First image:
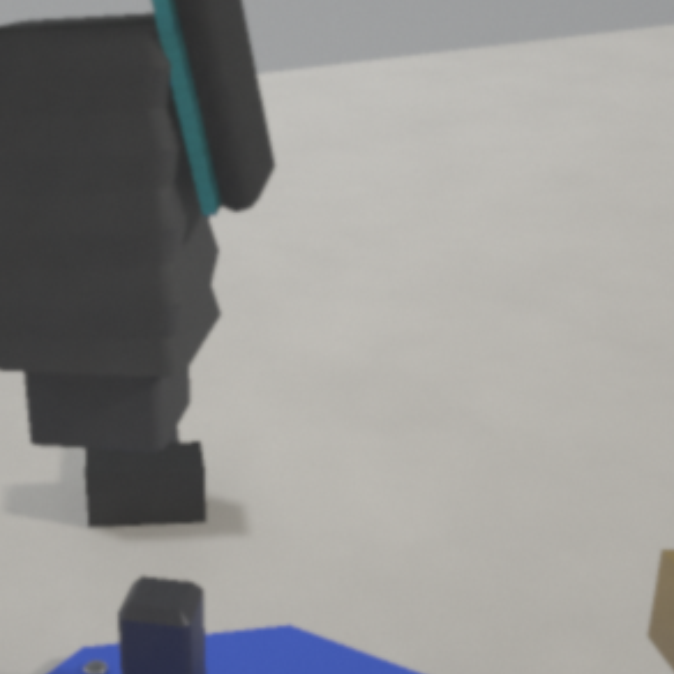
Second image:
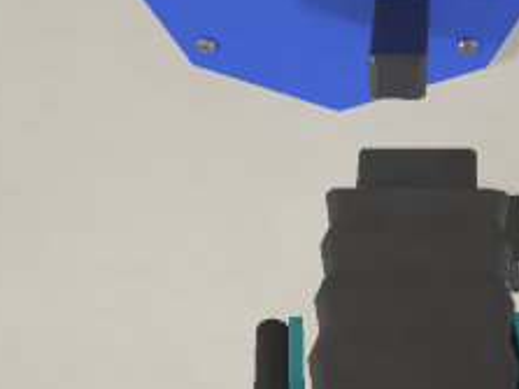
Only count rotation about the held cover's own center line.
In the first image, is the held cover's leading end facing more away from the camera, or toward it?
away
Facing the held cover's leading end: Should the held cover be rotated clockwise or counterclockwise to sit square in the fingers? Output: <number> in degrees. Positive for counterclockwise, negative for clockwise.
6
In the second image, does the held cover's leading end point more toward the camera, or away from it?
away
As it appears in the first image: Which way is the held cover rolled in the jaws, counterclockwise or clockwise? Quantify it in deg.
counterclockwise, 6 degrees
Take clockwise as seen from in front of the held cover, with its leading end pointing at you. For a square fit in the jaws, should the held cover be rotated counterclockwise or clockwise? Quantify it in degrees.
counterclockwise, 6 degrees
